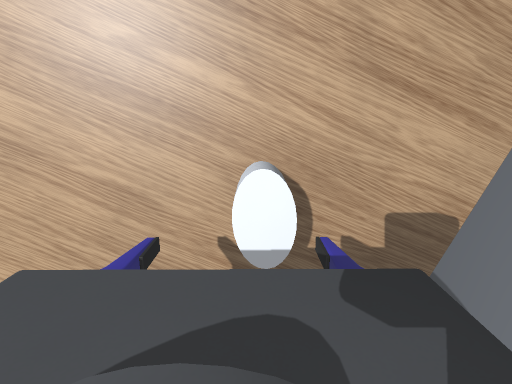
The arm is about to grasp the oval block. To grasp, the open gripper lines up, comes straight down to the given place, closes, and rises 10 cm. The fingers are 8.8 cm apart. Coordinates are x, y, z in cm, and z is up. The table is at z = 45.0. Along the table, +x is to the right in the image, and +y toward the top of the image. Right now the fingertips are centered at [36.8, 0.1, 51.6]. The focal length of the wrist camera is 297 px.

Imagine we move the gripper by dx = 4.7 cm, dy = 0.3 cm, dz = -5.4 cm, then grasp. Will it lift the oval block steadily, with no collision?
No.
